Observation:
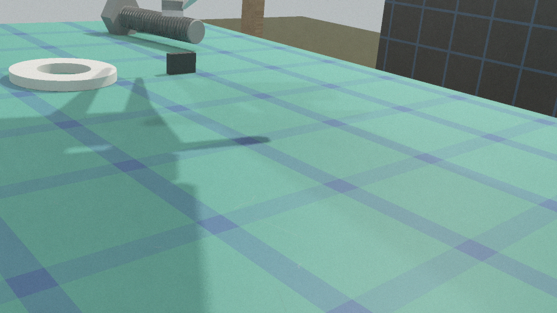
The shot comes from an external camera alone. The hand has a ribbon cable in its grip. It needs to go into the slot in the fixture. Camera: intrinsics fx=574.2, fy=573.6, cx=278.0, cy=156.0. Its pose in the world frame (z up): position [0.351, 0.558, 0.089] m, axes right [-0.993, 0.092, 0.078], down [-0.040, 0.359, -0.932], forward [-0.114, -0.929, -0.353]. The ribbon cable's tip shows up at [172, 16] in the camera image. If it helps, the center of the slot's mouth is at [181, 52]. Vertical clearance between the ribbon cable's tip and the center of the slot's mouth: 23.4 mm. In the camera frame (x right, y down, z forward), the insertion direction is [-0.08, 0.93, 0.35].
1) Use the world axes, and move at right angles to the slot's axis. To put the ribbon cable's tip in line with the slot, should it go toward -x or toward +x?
-x
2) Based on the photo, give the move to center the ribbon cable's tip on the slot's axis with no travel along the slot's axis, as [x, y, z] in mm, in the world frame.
[-6.0, -0.5, 0.0]
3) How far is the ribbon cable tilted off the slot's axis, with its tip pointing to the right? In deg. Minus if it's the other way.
+2
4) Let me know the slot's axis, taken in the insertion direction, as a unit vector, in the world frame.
[0.00, 0.00, -1.00]
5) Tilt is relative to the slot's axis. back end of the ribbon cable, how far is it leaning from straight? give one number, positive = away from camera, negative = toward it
+11°
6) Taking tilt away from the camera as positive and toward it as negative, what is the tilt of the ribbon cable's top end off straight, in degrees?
+11°
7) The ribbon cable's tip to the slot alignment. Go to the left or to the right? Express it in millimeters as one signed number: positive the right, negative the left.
+6.0
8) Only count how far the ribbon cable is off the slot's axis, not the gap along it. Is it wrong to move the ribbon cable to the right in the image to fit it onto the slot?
No
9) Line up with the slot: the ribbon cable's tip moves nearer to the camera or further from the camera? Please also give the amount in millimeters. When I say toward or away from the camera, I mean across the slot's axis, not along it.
Unclear from this view: somewhere between 8.0 mm nearer and 7.0 mm further. I'd look again from closer, or from another side.
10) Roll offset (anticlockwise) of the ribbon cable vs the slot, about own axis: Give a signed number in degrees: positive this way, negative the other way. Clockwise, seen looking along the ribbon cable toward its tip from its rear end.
-1
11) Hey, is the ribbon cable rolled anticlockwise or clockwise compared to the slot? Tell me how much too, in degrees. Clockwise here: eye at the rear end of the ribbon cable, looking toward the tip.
Clockwise, 1°
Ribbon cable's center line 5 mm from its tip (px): [172, 8]
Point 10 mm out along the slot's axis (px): [181, 37]
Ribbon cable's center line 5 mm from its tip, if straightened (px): [172, 8]
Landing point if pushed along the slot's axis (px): [172, 52]
